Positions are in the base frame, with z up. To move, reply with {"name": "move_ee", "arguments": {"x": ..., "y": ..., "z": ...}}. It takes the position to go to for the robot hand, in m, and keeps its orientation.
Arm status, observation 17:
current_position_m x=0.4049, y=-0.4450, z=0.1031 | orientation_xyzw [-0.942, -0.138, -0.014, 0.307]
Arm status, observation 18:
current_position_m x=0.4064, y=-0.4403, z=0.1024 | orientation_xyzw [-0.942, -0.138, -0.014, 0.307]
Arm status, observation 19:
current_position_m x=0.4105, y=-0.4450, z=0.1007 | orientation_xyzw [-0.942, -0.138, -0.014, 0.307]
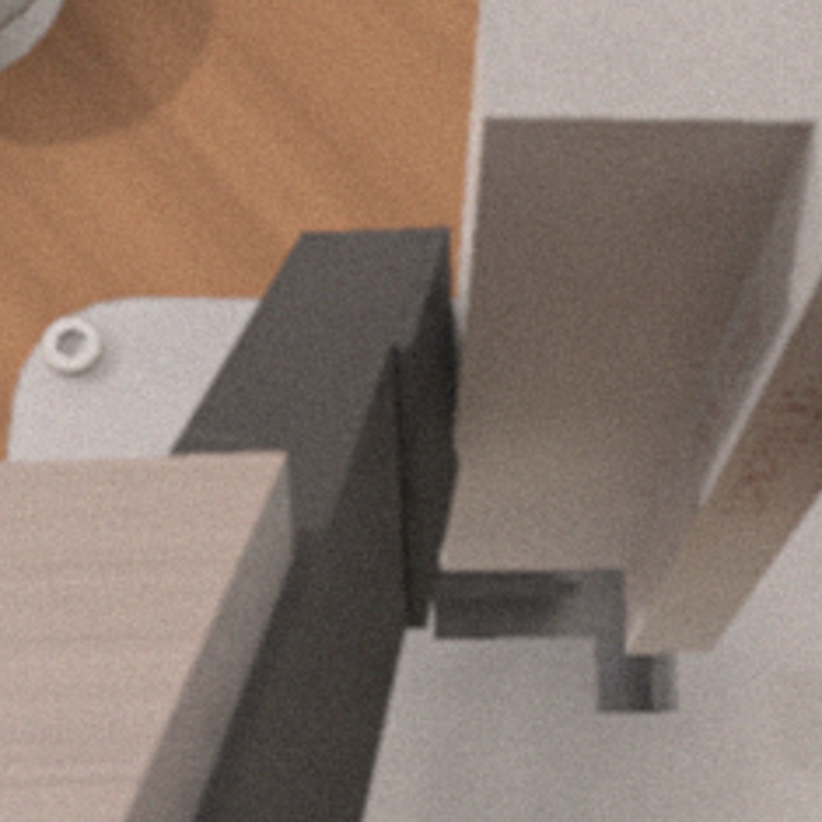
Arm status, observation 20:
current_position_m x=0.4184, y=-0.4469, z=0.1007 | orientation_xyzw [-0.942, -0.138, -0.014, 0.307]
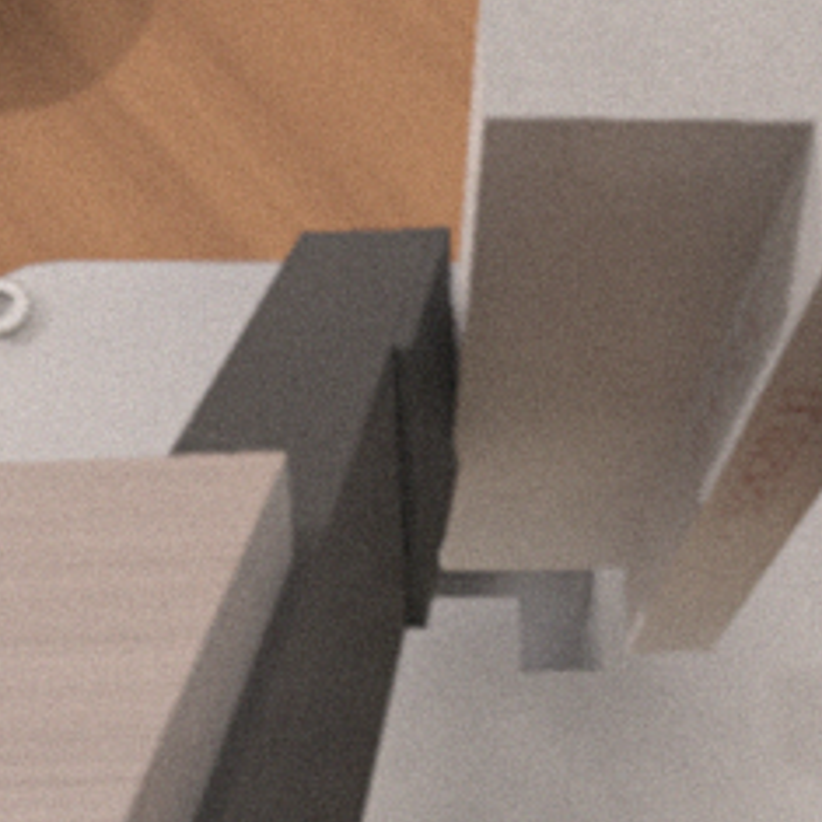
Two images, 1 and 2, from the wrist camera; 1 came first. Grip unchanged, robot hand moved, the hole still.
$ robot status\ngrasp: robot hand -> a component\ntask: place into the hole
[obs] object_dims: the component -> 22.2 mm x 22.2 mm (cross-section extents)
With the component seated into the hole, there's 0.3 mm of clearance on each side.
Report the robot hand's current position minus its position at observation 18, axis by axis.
x=0.0120, y=-0.0066, z=-0.0017
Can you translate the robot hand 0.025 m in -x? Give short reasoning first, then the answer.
Now at x=0.4184, y=-0.4469, z=0.1007
Move by x=-0.0250, y=0.0000, z=0.0000
x: 0.4184 - 0.0250 = 0.3934
y: -0.4469 + 0.0000 = -0.4469
z: 0.1007 + 0.0000 = 0.1007
So: {"name": "move_ee", "arguments": {"x": 0.3934, "y": -0.4469, "z": 0.1007}}
